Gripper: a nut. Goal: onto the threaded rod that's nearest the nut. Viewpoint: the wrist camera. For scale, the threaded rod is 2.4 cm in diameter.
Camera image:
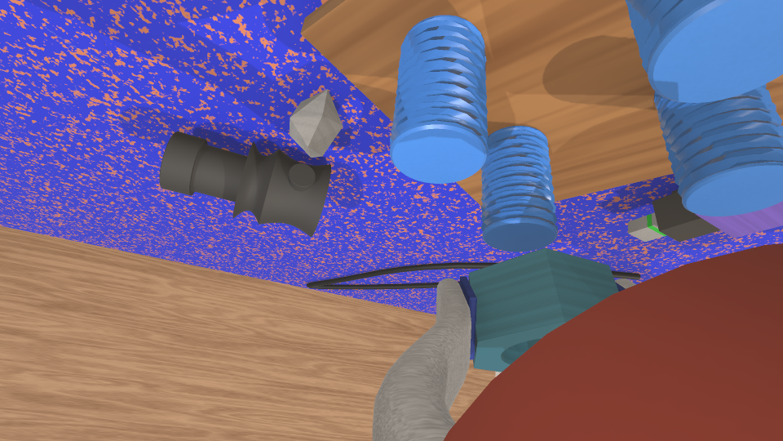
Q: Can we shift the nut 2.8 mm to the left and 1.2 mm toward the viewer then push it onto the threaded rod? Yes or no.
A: No. Swing the nut's tail end 7.7° to the left and 7.6° away from the viewer, pivoting on its leading end. Then make that move, and guide it straight on.
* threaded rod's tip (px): [519, 238]
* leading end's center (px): [531, 286]
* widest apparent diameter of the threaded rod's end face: 71 px
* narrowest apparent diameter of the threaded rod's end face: 29 px
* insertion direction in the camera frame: [0.09, -0.88, 0.46]
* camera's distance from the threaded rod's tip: 13.6 cm
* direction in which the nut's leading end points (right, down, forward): [0.01, -0.80, 0.60]
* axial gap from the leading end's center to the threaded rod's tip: 15.8 mm
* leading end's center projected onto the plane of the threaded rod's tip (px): [528, 239]
